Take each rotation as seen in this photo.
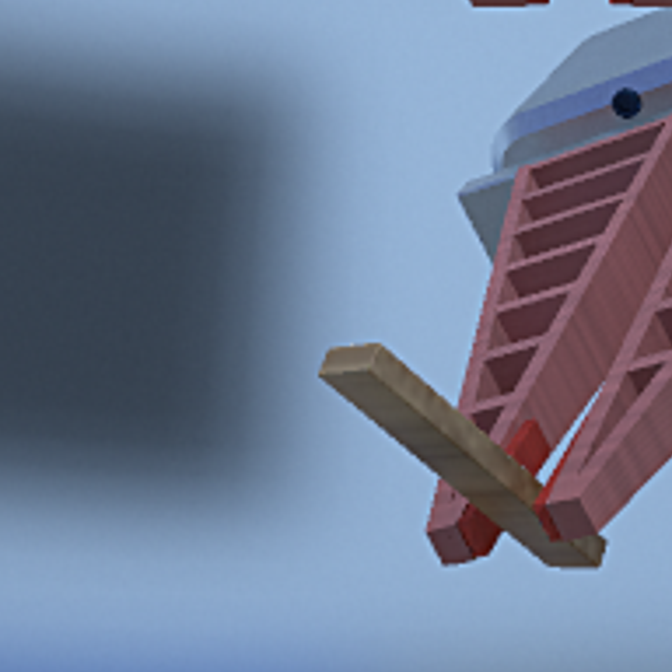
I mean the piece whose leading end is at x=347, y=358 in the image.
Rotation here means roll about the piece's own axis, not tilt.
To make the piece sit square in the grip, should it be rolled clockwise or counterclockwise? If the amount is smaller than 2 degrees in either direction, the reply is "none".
counterclockwise
